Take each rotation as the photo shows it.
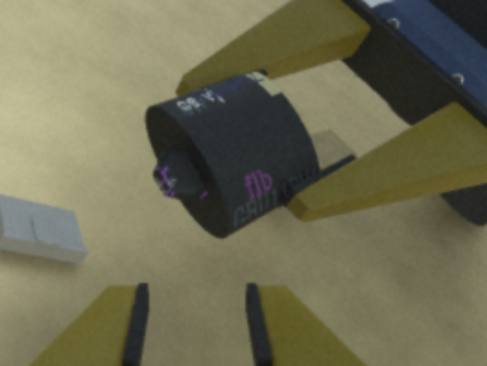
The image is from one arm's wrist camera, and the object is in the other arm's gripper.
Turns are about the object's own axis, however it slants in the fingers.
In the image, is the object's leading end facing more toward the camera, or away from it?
Toward

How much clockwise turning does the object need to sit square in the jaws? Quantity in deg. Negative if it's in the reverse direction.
-17
